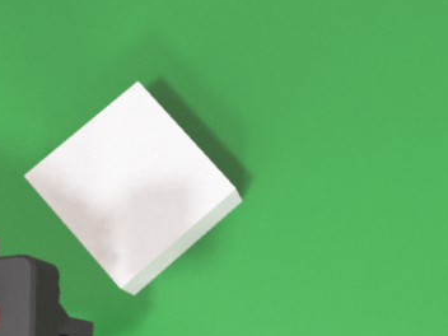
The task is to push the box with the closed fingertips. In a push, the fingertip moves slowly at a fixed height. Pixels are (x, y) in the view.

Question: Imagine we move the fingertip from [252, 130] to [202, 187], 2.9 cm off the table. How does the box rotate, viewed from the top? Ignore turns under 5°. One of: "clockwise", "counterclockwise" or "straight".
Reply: clockwise
